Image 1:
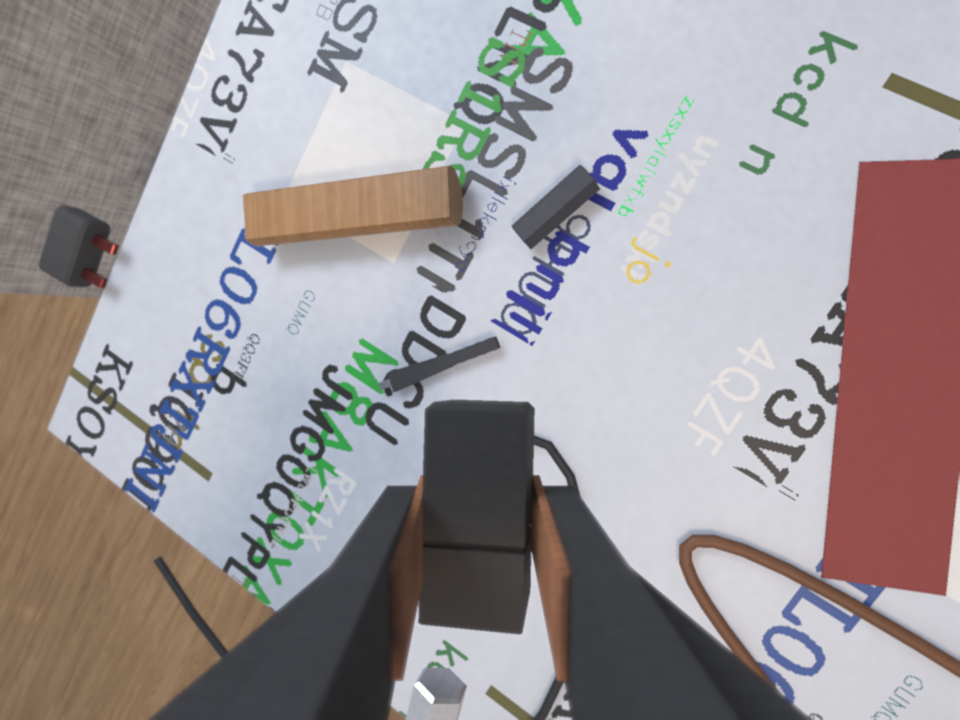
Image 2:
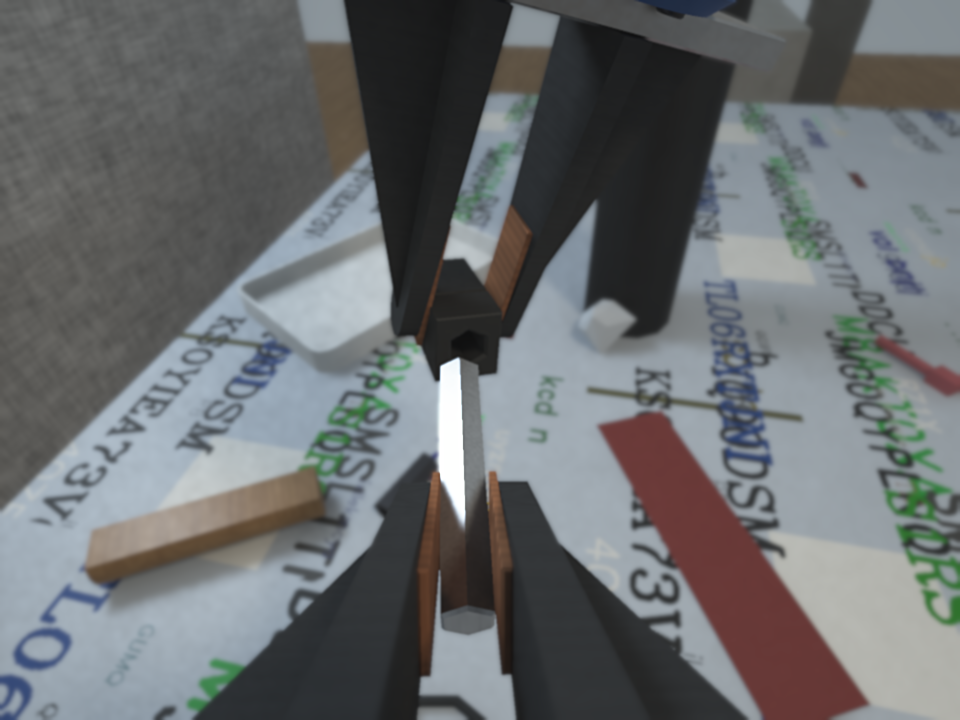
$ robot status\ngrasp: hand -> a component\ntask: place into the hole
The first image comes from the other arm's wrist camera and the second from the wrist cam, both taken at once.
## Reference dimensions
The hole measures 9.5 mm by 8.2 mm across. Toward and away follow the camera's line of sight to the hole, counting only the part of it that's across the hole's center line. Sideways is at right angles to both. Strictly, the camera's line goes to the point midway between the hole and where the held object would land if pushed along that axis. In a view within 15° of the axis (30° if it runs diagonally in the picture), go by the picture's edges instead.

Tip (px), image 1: (441,682)
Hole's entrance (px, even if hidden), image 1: (478,608)
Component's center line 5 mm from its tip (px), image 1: (434,709)
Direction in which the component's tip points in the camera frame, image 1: [0.24, -0.96, -0.13]
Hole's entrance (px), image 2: (468,348)
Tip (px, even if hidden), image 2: (459,372)
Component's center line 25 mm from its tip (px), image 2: (462,464)
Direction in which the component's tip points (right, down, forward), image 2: [-0.05, -0.66, 0.75]
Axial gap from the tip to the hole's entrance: 12 mm
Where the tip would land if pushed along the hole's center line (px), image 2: (446,344)
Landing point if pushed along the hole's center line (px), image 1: (444,609)
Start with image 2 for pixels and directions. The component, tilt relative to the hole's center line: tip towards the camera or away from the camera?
Towards
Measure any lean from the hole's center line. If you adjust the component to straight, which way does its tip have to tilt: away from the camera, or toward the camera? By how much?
Away from the camera, 2 degrees
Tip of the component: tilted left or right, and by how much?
Right by 16°
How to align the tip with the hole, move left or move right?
Right
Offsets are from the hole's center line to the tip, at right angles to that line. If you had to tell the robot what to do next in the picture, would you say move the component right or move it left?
I'd say move it right.
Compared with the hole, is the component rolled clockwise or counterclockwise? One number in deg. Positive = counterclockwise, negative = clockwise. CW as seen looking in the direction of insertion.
4
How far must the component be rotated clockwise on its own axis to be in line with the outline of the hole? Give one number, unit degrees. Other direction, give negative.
4
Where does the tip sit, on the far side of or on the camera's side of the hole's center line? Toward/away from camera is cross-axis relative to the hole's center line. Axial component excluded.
Camera's side
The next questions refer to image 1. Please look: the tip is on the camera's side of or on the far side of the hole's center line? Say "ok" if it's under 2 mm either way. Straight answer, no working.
ok
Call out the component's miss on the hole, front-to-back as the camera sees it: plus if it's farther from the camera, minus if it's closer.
-1 mm
